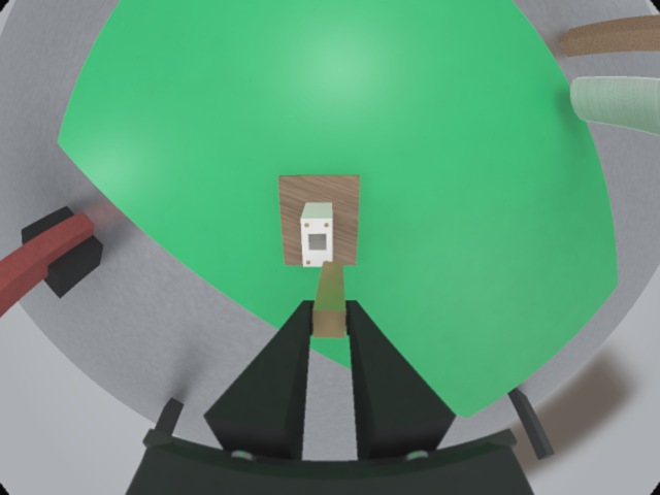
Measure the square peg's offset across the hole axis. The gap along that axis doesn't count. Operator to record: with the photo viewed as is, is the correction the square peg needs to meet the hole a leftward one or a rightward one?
Leftward
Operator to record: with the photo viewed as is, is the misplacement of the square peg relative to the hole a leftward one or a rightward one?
Rightward
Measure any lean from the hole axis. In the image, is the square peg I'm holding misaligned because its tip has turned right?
Yes
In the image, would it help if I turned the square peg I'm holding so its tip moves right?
No
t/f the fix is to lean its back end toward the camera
false
